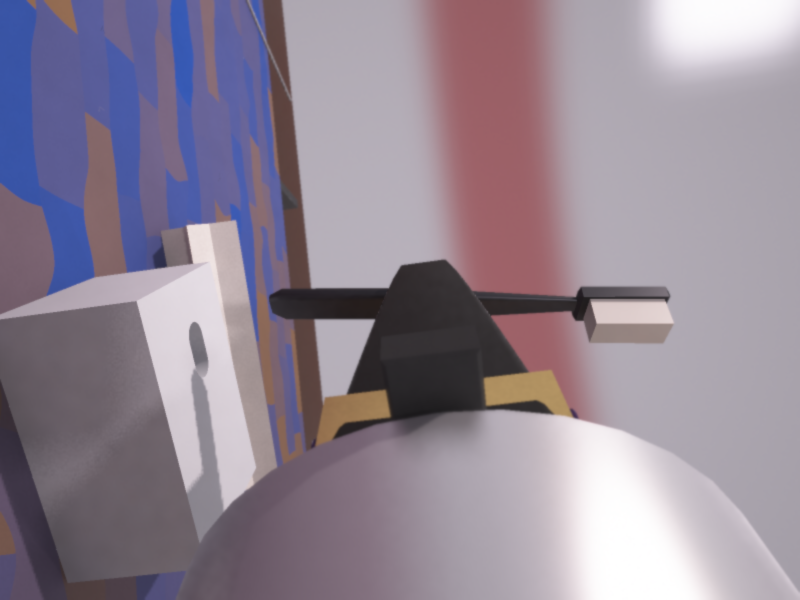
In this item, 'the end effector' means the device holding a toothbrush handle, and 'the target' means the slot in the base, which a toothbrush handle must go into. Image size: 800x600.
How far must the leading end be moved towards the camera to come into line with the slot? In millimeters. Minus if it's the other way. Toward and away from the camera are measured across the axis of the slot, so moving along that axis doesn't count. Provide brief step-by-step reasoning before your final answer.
Leading end at (271, 304), slot at (198, 349)
Gap along the axis ≈ 25.3 mm
Pushed straight in, it lands at (190, 314)
Its miss has a component of 4.4 px closer to the camera
Scale that way ≈ 1.37 px/mm
Offset = 4.4 / 1.37 = 3.2 mm
So: -3.2

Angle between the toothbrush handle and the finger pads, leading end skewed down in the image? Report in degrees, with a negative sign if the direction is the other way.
-7

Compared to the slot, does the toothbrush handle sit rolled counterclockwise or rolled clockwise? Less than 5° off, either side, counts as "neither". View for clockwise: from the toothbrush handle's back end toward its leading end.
counterclockwise

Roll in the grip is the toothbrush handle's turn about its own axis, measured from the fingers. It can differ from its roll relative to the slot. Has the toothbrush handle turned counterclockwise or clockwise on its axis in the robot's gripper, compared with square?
counterclockwise

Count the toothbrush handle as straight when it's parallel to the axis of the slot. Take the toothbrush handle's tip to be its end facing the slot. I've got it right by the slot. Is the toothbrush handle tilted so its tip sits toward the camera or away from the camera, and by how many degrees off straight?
Tip toward the camera, 2°

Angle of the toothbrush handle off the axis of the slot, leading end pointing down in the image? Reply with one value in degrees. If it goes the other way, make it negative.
-7

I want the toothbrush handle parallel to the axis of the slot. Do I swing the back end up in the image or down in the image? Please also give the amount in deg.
up, 7°
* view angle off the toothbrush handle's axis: 76°
